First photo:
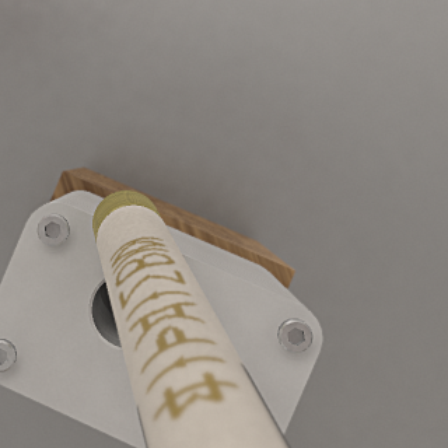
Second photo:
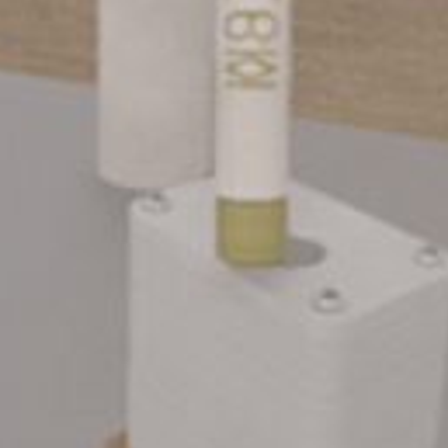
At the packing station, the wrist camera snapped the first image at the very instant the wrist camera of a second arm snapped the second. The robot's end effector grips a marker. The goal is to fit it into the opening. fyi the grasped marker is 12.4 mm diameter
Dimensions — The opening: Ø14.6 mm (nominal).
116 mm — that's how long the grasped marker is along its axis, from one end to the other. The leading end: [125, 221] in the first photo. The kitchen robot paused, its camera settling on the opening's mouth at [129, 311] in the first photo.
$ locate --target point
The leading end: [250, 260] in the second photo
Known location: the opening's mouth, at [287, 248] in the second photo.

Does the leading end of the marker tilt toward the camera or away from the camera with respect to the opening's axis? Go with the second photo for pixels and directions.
Toward
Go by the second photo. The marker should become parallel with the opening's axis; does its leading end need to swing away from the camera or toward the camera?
Away
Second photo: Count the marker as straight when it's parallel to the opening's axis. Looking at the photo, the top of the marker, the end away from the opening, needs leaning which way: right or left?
right
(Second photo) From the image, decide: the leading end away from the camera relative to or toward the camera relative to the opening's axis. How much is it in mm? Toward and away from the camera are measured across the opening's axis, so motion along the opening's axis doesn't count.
16 mm toward
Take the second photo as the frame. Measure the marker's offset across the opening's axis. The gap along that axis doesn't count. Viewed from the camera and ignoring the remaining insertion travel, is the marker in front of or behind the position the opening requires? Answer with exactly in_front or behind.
in_front
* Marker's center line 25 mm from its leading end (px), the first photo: [142, 265]
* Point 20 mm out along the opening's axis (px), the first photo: [126, 333]
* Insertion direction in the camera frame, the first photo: [0.11, 0.02, 0.99]
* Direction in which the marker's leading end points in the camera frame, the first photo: [-0.03, -0.18, 0.98]
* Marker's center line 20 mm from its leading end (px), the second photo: [252, 144]
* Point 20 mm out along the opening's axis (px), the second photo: [294, 149]
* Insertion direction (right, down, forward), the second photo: [-0.06, 0.96, 0.29]
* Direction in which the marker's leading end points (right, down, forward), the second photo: [-0.01, 1.00, 0.05]
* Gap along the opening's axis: 6 mm
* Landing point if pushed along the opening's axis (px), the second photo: [249, 290]
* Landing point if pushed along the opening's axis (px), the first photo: [126, 219]
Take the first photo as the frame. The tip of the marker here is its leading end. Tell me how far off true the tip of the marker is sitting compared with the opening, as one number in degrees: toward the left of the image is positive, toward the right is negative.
8°
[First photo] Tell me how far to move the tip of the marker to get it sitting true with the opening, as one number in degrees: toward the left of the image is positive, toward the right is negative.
-8°
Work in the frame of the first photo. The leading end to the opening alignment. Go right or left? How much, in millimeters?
1 mm right
